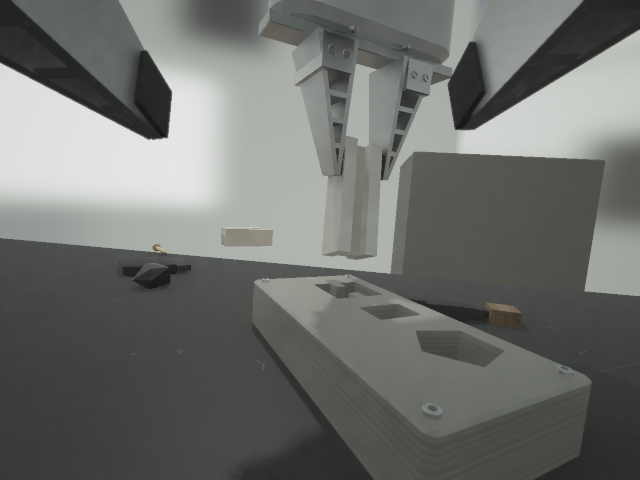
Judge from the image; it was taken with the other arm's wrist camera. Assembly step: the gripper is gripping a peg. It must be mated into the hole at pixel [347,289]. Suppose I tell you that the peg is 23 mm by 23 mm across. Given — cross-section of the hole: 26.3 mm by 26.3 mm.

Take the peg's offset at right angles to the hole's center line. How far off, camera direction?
17 mm too far from the camera.
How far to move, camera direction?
17 mm toward the camera.
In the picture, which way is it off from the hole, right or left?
left
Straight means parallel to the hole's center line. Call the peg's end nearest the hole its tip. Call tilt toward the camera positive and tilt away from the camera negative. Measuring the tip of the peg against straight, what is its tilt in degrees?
+17°
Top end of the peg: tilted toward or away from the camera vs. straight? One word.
away
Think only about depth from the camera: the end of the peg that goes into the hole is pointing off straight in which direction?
Toward the camera
